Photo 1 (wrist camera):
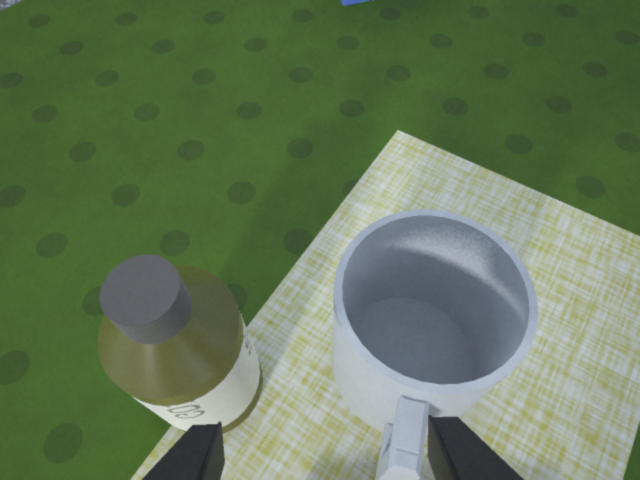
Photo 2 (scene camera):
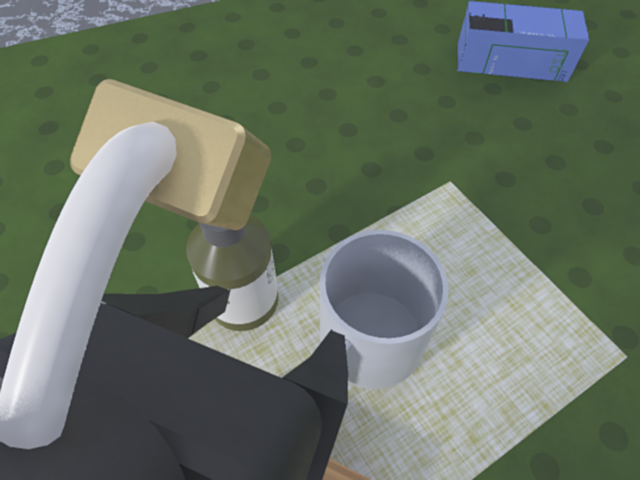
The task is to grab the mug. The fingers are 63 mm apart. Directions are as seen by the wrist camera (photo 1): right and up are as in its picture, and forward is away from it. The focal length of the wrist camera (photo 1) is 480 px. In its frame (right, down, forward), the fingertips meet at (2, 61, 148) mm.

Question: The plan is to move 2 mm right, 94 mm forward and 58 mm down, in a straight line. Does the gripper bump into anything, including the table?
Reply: Yes.

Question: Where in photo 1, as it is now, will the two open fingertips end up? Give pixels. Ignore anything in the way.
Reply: (264, 478) and (389, 474)
